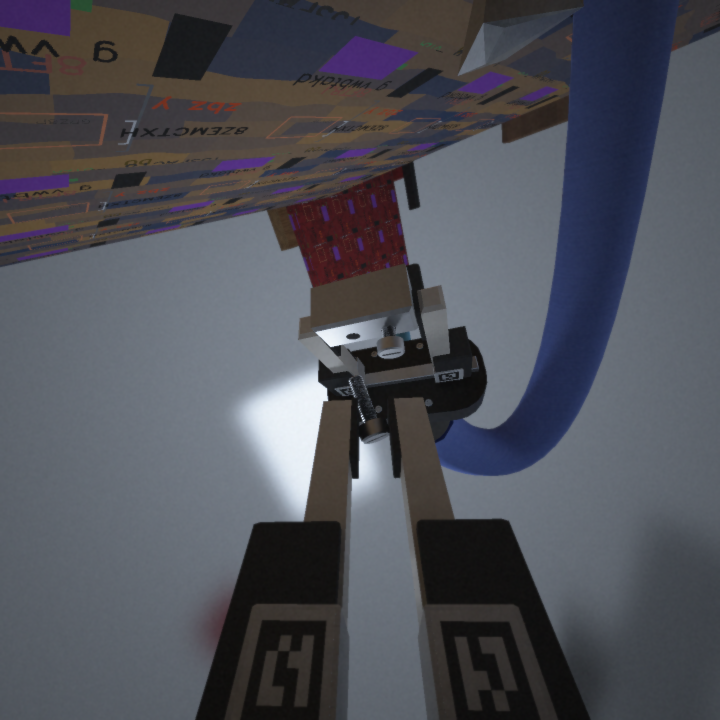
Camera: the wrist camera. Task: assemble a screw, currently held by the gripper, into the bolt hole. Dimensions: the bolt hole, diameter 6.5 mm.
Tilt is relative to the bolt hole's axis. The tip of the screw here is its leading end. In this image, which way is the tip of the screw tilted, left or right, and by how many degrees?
Left, 15 degrees

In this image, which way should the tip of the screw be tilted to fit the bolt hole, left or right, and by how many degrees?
Right, 15 degrees

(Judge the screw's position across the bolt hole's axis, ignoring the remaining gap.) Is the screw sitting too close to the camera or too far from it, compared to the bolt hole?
Too close

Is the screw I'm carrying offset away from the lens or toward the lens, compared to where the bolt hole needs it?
It's offset toward the lens.

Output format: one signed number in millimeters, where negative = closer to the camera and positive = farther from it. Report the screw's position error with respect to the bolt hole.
-3.7

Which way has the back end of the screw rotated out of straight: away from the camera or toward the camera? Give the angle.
Toward the camera, 8°

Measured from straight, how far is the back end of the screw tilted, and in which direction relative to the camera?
8°, toward the camera
